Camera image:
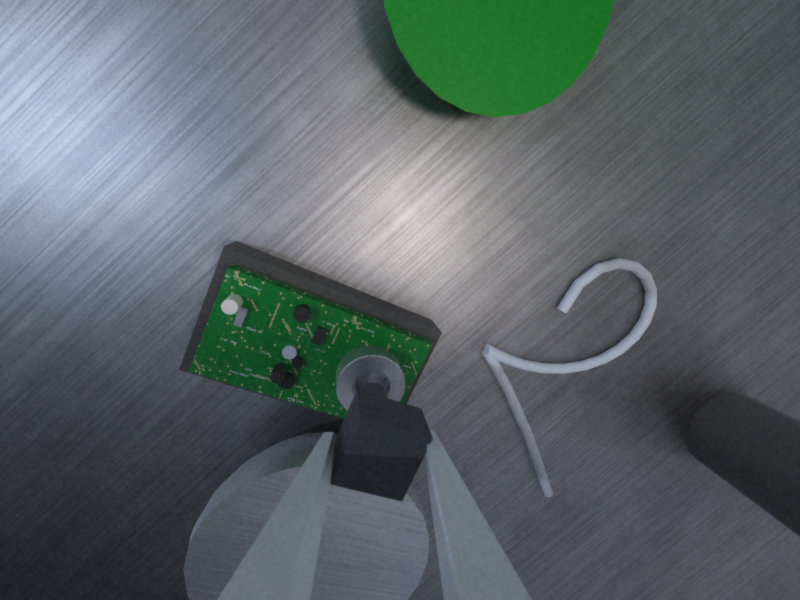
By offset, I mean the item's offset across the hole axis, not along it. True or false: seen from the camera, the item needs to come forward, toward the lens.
True
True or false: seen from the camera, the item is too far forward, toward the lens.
False
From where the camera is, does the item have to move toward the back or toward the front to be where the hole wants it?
front
